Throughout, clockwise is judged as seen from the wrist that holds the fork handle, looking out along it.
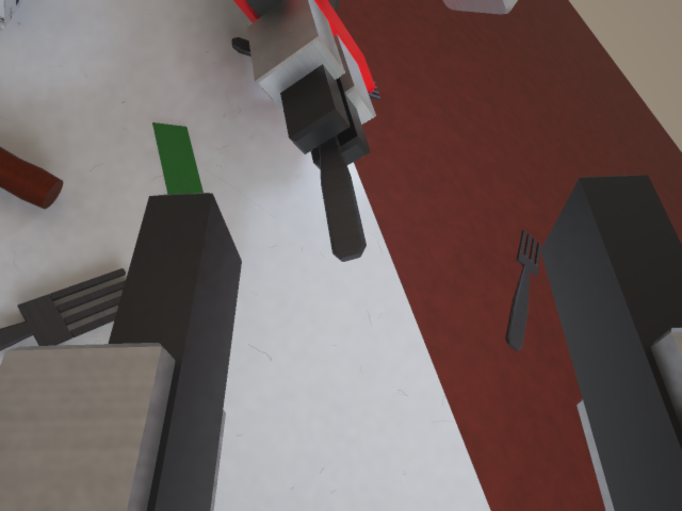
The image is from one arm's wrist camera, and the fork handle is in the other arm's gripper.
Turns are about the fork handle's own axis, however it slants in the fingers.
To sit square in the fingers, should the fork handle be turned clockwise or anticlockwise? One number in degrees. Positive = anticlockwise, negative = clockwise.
-17
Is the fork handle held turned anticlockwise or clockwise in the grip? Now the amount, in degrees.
17 degrees anticlockwise
